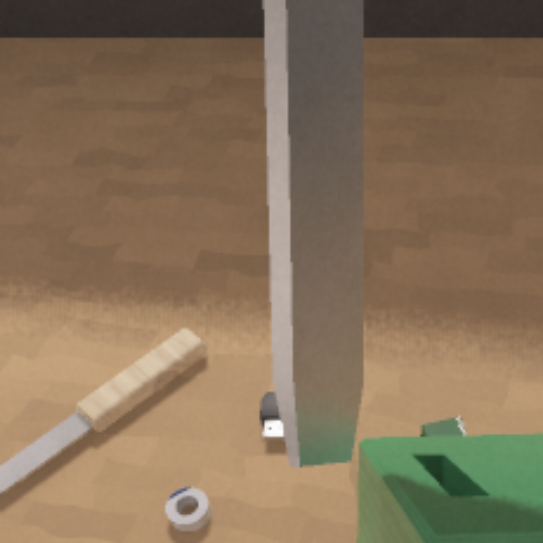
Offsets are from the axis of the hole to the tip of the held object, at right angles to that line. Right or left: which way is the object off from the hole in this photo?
It's off to the left.
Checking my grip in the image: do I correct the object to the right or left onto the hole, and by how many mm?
Right, 13 mm
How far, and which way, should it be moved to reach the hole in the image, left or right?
13 mm right
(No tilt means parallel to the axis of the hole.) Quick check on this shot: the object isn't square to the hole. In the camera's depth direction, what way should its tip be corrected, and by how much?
Away from the camera, 11°
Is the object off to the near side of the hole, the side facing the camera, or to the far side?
near
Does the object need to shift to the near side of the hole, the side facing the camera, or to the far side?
far
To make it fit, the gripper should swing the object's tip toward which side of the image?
Left
